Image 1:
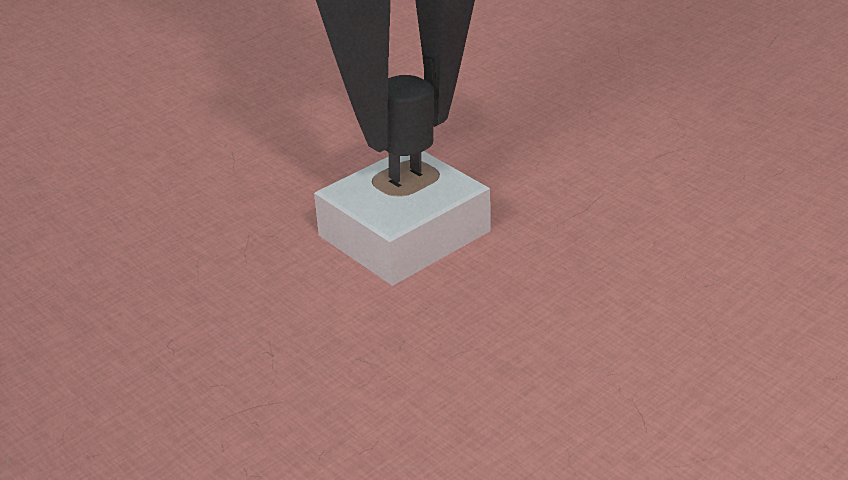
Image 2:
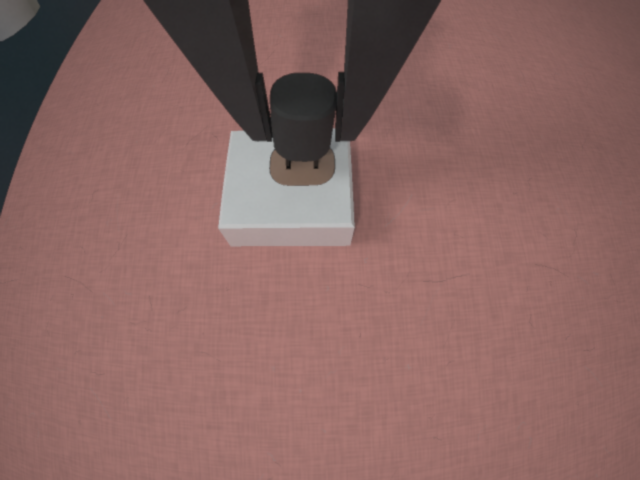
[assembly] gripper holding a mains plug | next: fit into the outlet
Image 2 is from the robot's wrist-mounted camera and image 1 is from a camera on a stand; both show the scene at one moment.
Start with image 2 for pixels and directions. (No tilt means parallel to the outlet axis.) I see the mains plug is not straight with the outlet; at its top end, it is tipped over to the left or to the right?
It is tipped to the right.
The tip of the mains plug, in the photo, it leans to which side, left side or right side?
left
